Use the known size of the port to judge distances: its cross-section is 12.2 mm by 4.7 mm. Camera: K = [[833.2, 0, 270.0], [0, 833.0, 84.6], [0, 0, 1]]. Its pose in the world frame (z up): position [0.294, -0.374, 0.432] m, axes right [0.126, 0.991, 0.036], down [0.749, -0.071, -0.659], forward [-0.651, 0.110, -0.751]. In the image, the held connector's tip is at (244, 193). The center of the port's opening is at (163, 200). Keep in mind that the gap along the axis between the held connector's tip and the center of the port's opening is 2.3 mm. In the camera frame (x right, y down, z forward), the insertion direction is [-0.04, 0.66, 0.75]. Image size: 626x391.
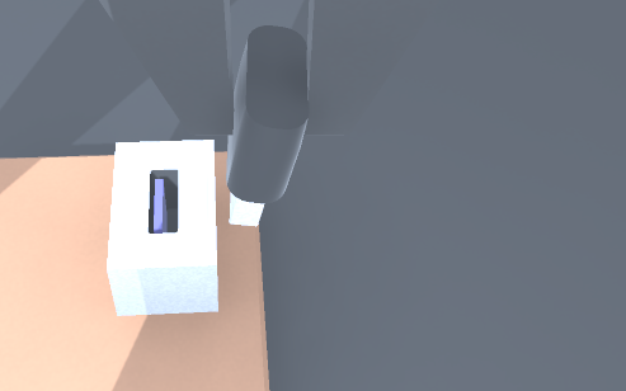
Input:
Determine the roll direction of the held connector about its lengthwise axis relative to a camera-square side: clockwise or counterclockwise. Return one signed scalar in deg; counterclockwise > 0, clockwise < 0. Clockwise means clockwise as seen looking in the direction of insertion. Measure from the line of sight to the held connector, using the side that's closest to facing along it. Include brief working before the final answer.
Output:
Across its tip, its midline runs from (230, 191) to (258, 194)
Square to the camera, that would run from (230, 189) to (257, 196)
So it's rolled about 12° counterclockwise
So: +12
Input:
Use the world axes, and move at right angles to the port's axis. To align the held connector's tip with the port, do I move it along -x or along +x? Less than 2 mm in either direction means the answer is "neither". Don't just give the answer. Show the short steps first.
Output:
Move right ≈ -13.0 mm, along [0.04, 1.00, 0.00]
Move farther from the camera ≈ 1.0 mm, along [-1.00, 0.04, 0.00]
x: -13.0 × 0.04 + 1.0 × -1.0 = -1.5 mm
So: neither
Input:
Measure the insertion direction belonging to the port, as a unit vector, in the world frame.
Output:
[0.00, 0.00, -1.00]
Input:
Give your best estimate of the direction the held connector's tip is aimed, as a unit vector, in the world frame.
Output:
[-0.05, -0.13, -0.99]
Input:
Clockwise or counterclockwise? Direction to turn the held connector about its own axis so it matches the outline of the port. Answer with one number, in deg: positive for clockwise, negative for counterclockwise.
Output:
-4
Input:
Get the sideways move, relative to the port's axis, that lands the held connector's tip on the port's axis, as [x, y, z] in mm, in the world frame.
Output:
[-1.5, -12.9, 0.0]
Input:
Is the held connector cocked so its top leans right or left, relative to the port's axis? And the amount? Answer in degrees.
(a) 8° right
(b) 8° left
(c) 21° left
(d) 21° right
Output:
a
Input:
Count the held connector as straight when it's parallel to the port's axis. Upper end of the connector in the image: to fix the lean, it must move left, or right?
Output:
left
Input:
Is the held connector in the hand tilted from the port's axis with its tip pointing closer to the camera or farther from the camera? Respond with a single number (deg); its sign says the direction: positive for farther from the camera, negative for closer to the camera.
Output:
+2
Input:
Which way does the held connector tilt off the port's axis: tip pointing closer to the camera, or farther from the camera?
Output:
Farther
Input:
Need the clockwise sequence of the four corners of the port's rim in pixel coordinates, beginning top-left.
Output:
(150, 170), (178, 169), (178, 232), (147, 233)
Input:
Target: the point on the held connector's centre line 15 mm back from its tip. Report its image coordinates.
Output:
(259, 139)
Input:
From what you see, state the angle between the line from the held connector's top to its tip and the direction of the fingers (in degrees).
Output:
10
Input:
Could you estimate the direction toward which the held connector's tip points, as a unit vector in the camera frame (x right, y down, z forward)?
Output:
[-0.17, 0.63, 0.76]
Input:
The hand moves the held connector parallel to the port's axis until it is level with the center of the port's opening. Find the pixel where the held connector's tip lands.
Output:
(244, 201)
